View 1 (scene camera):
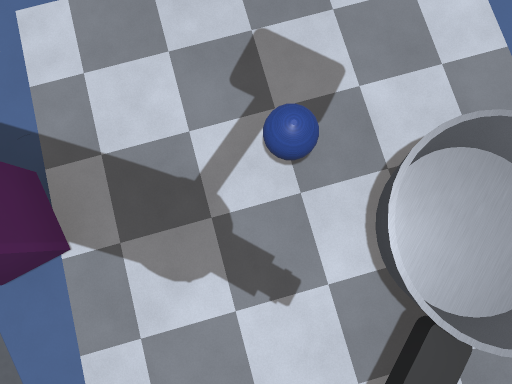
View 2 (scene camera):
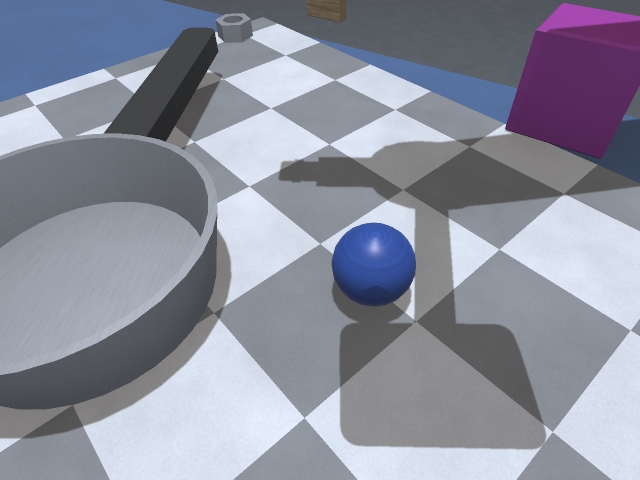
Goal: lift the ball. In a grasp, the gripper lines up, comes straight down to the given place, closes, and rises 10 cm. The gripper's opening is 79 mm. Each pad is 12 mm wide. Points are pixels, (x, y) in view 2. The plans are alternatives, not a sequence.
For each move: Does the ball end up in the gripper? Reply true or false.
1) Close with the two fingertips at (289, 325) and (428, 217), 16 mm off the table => true
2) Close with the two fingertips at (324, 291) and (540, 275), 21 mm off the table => false
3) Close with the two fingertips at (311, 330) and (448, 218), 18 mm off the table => true
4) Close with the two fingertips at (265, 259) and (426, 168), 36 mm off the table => false
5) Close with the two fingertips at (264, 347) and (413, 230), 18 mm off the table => true
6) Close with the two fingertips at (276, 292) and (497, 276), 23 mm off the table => false
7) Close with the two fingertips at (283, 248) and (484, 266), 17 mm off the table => true
